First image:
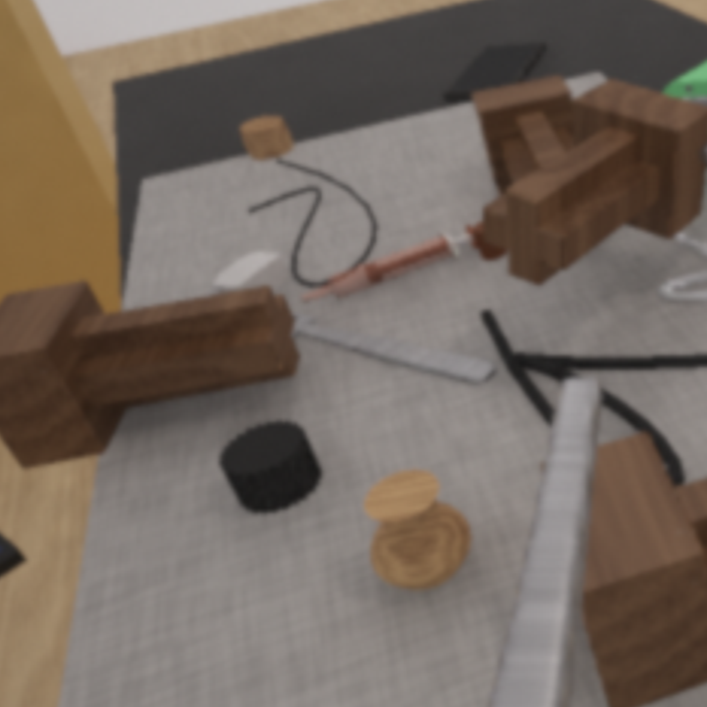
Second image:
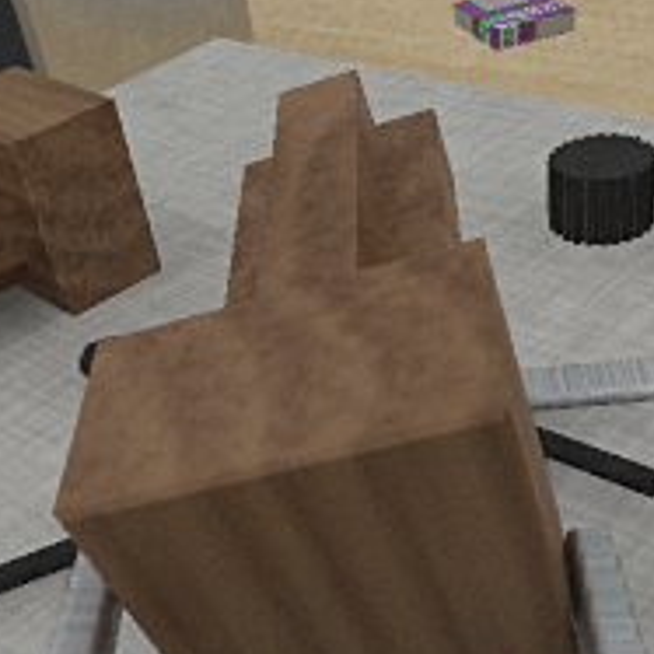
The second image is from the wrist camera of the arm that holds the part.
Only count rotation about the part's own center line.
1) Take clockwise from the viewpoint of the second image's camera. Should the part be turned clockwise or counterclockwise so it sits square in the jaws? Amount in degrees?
18° clockwise
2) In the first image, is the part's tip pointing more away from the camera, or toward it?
Toward
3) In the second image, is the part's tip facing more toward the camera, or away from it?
Away
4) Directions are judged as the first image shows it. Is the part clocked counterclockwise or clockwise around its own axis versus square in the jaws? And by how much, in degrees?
18° clockwise
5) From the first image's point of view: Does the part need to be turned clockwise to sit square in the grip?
No
